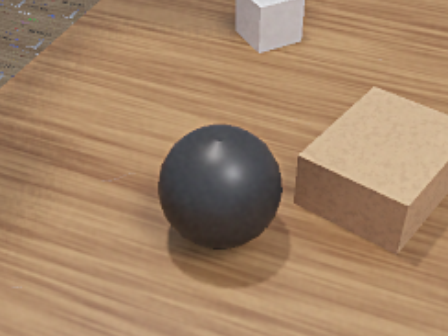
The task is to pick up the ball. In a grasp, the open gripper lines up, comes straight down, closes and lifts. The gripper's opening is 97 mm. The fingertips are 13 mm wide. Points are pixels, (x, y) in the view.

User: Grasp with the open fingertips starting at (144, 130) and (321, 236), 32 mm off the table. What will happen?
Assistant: It's held firmly, and lifts cleanly.
